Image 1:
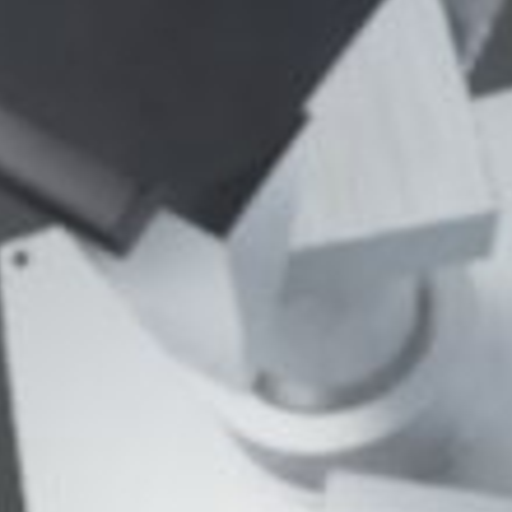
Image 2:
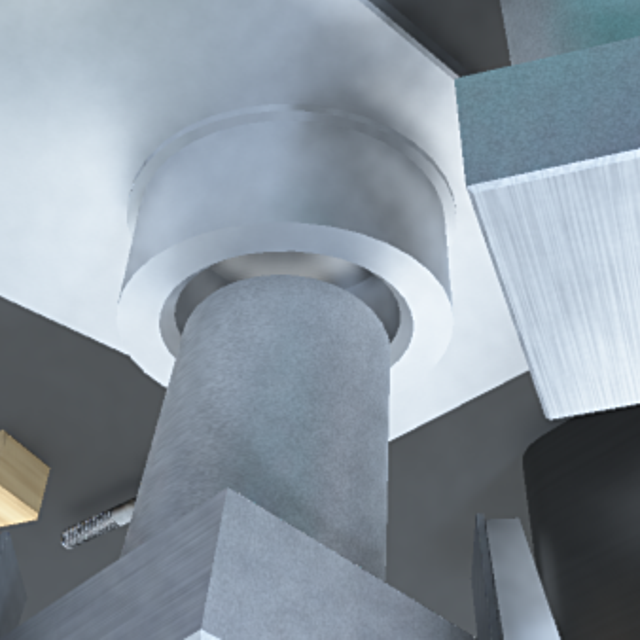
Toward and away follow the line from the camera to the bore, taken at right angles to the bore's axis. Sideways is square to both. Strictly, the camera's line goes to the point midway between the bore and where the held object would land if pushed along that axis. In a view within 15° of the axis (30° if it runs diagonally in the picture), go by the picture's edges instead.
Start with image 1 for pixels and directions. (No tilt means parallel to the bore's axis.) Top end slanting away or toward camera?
toward

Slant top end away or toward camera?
away

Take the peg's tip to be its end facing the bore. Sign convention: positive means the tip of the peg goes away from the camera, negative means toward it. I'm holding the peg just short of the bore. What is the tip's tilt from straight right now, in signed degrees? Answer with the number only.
7.3

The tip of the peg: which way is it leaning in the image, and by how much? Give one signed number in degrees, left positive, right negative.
8.5°
